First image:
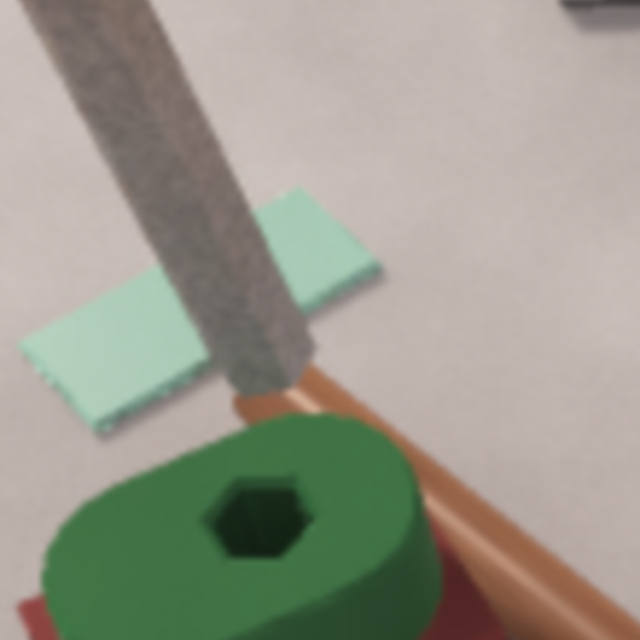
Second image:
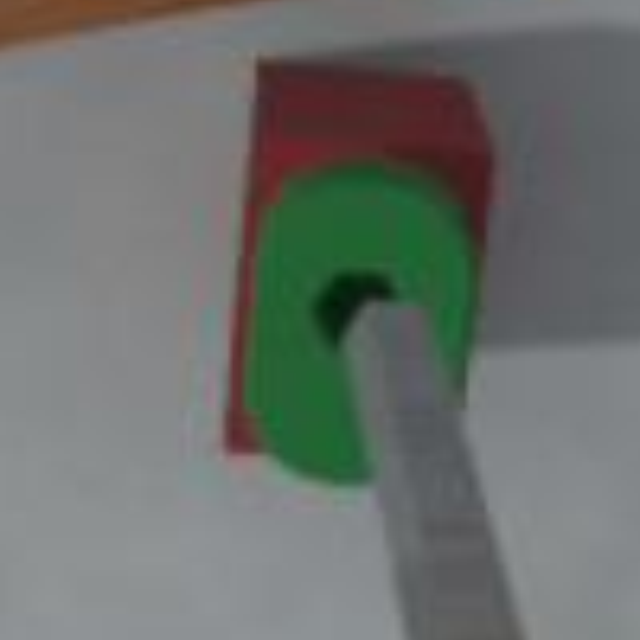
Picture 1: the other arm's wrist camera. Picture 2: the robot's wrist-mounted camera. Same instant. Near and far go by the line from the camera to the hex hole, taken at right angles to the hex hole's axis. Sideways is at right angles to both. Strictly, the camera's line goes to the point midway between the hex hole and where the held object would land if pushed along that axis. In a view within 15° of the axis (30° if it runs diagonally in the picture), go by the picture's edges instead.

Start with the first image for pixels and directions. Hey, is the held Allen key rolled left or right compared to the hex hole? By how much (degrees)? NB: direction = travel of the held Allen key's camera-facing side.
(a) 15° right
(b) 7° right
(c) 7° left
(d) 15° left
b
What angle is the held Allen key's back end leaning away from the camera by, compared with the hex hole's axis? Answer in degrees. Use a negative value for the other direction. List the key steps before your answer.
If it were straight, the held Allen key would be seen about 44° from end-on
It's seen about 38° from end-on
Its back end leans 44 - 38 = 6° closer to the camera, so its leading end points farther from the camera
So: -6
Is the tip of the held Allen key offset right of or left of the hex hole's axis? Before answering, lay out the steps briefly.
Leading end at (267, 360), hex hole at (260, 517)
Gap along the axis ≈ 18.3 mm
Pushed straight in, it lands at (311, 511)
Its miss has a component of 50.3 px right
Scale that way ≈ 12.8 px/mm
Offset = 50.3 / 12.8 = 3.9 mm
So: right
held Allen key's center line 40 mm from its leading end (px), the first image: (98, 27)
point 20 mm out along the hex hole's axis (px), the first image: (209, 351)
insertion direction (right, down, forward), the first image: [0.00, 0.65, 0.76]
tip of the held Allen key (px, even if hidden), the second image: (388, 334)
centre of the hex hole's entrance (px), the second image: (359, 312)
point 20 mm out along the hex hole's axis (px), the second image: (366, 380)
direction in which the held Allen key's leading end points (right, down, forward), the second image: [-0.11, -0.64, 0.76]
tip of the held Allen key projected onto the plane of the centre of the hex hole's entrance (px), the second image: (380, 276)
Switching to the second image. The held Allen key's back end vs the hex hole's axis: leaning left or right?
right
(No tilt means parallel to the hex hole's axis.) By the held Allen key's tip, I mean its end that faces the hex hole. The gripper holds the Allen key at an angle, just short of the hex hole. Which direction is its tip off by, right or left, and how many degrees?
Left, 3 degrees
